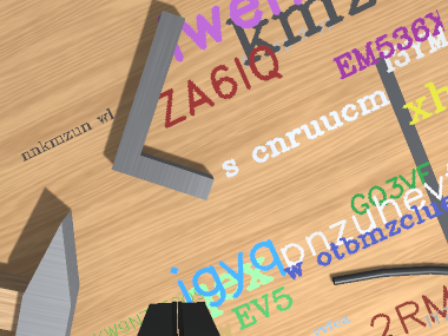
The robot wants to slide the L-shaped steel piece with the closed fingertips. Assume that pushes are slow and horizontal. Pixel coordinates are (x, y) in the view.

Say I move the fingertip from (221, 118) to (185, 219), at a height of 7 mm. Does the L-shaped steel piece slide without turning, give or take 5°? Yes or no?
No
